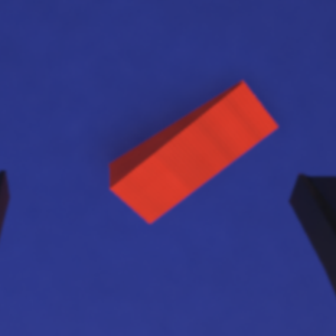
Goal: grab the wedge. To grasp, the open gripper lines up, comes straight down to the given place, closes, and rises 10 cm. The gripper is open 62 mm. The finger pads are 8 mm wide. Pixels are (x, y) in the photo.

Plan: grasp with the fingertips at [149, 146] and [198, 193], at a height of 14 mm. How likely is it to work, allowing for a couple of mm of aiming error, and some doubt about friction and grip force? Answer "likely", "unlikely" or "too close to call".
likely
